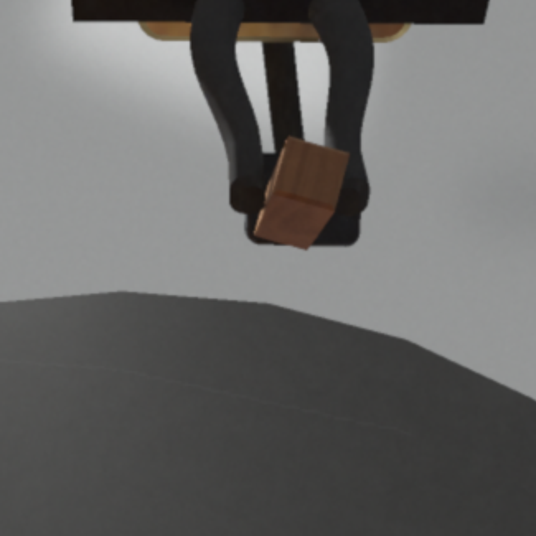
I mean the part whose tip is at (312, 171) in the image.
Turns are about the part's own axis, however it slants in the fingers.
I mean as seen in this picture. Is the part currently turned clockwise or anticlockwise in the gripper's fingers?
clockwise
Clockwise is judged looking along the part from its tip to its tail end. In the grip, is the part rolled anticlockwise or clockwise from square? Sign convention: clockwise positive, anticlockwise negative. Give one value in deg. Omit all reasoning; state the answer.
14.4
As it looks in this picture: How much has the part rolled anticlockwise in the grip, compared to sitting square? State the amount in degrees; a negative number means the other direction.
-14.4
